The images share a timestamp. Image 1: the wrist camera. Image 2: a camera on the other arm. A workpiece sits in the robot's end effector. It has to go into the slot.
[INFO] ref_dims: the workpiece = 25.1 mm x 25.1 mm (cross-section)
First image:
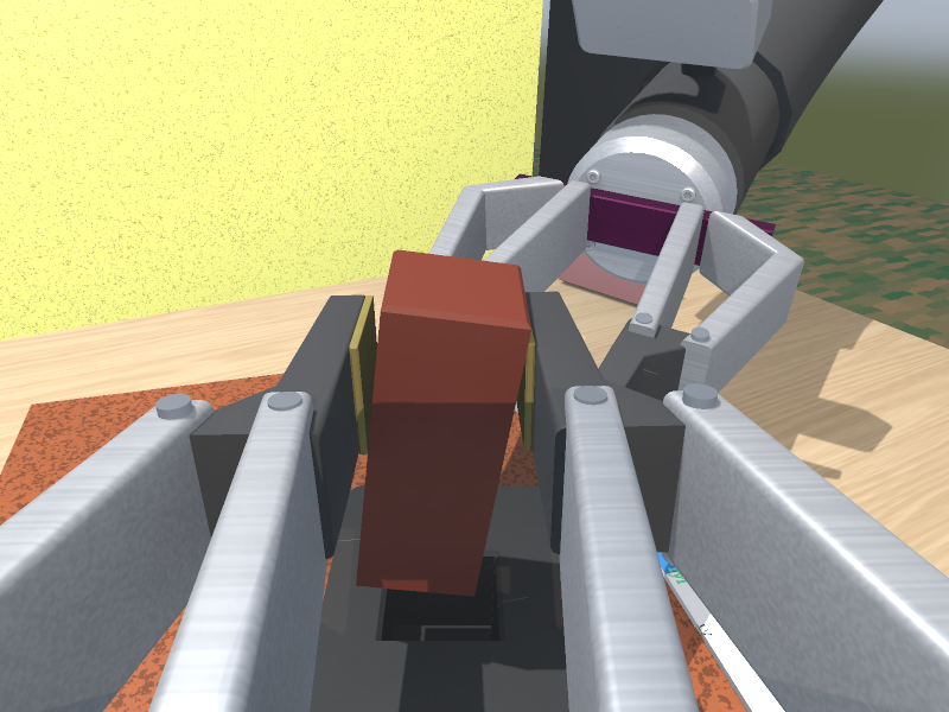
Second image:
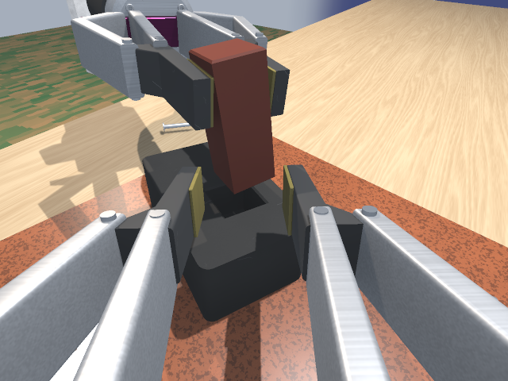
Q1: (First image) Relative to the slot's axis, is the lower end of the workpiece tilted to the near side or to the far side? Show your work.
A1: If it were straight, the workpiece would be seen about 48° from end-on
It's seen about 44° from end-on
Its back end leans 48 - 44 = 4° to the near side, so its lower end points to the far side
=> far side

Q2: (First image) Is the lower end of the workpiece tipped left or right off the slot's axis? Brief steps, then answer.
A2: Lower end at (418, 549)
50 mm back along its center line: (445, 363)
If it were straight, that would be at (415, 352)
The difference has a component of 30.0 px right
At about 5.19 px/mm, that's 30.0 / 5.19 = 5.8 mm
Its back end leans asin(5.8 / 50) = 7° that way, so its lower end points left
=> left

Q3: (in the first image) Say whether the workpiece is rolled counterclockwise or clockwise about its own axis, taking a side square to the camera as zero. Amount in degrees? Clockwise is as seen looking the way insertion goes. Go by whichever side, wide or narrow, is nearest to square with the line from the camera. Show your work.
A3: Across its lower end, its midline runs from (366, 544) to (469, 554)
Square to the camera, that would run from (367, 542) to (469, 556)
So it's rolled about 3° counterclockwise
=> counterclockwise, 3°
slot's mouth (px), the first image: (441, 592)
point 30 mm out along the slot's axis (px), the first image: (442, 488)
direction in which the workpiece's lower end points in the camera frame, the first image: [-0.14, 0.85, 0.50]
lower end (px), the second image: (243, 175)
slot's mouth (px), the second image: (235, 195)
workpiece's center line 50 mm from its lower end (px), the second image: (231, 87)
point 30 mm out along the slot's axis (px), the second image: (235, 151)
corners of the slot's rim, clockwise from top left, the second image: (205, 189), (244, 177), (266, 202), (224, 217)
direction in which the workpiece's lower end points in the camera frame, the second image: [0.10, 0.78, 0.62]
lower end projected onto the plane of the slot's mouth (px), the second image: (243, 193)
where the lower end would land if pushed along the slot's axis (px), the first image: (418, 591)

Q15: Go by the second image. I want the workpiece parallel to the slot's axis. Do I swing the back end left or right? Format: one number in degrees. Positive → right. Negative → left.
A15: +8
